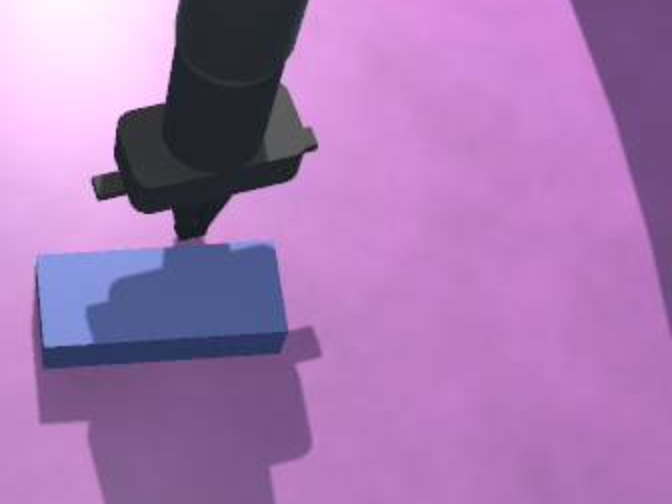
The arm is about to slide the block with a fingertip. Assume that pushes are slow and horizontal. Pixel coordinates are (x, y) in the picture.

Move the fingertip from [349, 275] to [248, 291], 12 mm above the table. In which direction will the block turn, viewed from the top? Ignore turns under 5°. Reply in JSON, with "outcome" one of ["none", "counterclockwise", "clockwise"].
{"outcome": "none"}
